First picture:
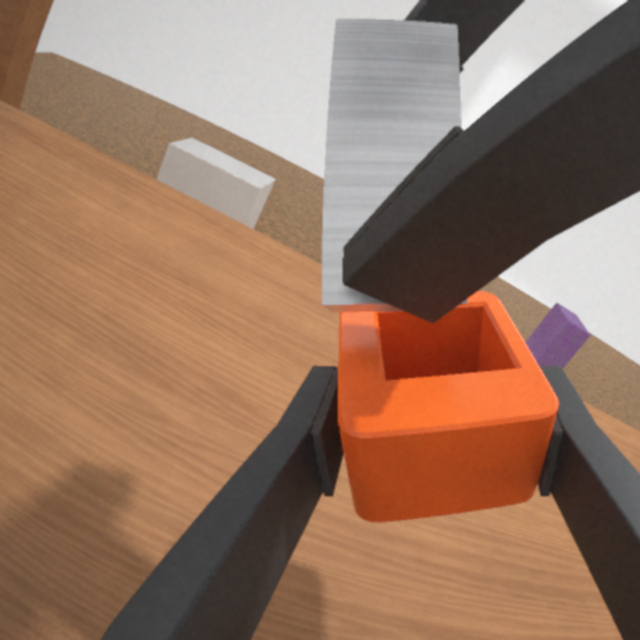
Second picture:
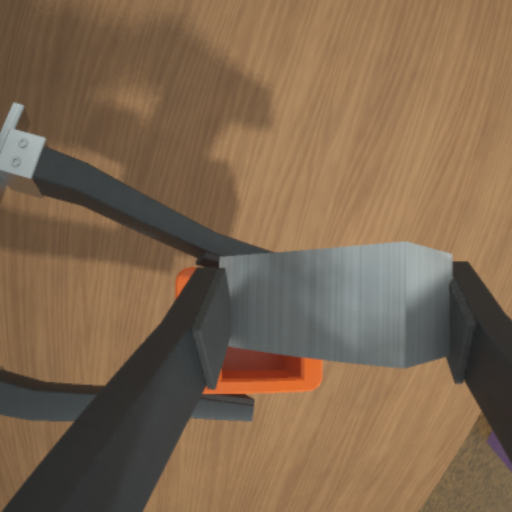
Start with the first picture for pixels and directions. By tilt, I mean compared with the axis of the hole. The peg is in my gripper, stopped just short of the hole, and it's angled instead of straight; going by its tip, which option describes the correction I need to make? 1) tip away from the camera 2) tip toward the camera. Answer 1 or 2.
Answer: 1
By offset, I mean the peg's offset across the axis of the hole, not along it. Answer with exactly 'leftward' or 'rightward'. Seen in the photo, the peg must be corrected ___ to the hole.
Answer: rightward
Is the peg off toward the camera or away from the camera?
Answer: toward the camera
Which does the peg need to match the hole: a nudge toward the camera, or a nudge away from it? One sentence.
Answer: It needs a nudge away from the camera.
